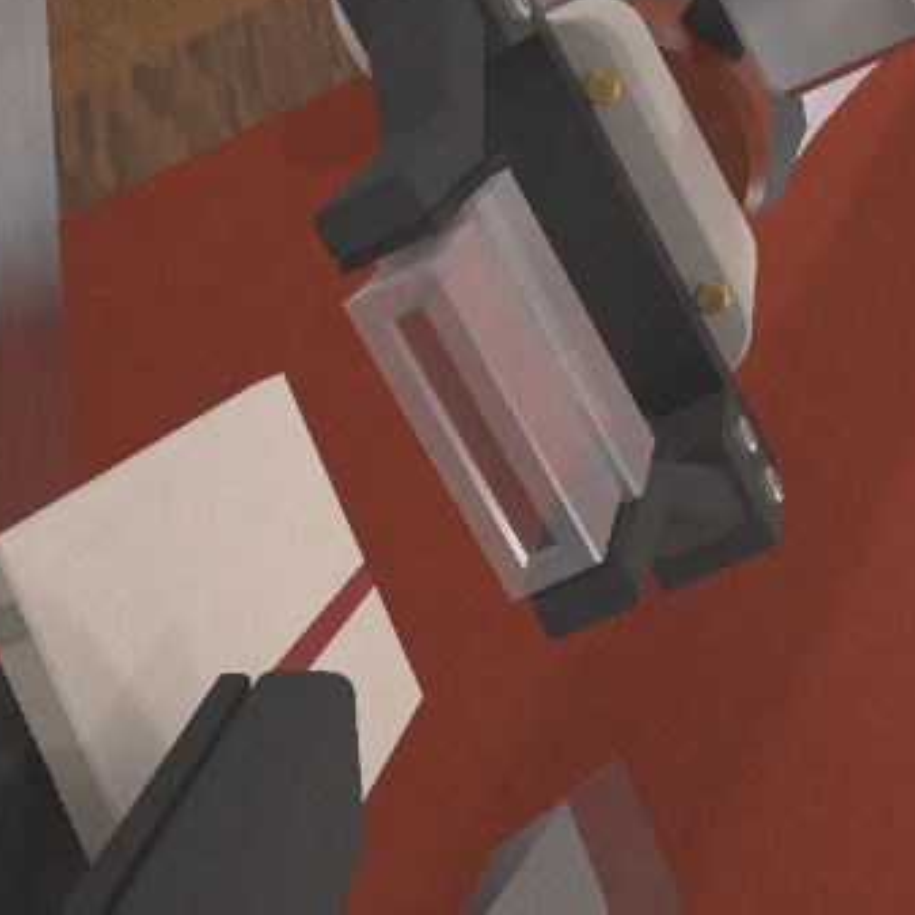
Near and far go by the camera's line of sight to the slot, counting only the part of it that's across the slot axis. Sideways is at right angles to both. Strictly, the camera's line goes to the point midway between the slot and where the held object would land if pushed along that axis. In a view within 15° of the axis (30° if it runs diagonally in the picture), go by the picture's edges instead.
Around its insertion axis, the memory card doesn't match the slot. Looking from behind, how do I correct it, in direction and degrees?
Counter-clockwise by 3°

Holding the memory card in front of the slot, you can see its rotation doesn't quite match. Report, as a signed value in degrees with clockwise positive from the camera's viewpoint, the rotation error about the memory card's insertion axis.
+3 degrees

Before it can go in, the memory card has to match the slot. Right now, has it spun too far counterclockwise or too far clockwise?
clockwise

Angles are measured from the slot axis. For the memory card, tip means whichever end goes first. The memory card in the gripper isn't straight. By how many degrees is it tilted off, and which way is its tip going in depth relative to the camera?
7°, tip away from the camera

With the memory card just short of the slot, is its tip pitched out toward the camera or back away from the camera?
Back away from the camera

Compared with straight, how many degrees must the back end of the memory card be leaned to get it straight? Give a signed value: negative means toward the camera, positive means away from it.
+7°

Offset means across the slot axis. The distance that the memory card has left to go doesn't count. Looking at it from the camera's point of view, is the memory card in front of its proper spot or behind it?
front

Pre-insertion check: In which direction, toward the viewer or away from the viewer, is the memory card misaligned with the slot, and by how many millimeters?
Toward the viewer, 1.8 mm

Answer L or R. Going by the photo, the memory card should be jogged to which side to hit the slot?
R

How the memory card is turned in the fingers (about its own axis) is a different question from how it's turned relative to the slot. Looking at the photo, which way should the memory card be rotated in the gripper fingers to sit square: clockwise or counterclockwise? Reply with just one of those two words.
clockwise

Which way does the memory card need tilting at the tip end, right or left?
Left
